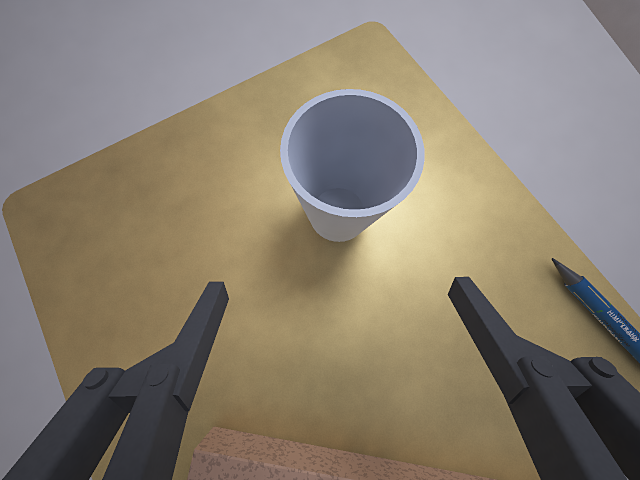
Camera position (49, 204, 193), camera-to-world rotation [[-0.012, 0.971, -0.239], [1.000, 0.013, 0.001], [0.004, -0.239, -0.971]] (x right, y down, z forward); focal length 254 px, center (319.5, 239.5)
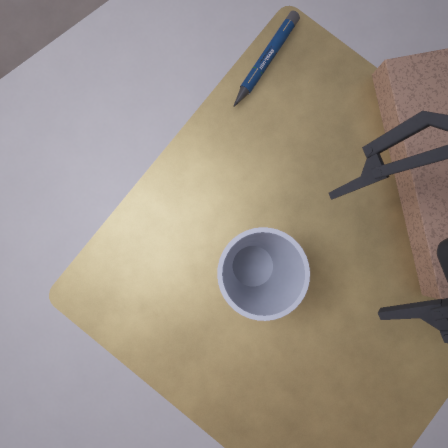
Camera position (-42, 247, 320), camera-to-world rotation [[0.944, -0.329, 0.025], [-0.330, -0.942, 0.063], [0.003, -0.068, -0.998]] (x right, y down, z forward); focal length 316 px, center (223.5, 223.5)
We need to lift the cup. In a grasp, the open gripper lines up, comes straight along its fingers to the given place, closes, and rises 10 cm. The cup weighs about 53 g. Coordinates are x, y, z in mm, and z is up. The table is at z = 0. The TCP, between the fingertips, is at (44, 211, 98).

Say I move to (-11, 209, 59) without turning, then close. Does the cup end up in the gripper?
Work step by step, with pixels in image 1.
Open fingertips: (256, 194) and (402, 192)
Their height above the table: 59 mm
Way in: clear.
The fingers overlap it by 35 mm from their tips.
Width at the pads: 58 mm
Once gripped, the pads press on it about 10° from head-on.
Weight: about 53 g
Center of mass: (343, 190)
The pads can hold that.
Answer: Yes

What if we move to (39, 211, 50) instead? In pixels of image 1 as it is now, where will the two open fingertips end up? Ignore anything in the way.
(258, 285) and (406, 282)

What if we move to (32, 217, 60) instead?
(265, 270) and (423, 267)
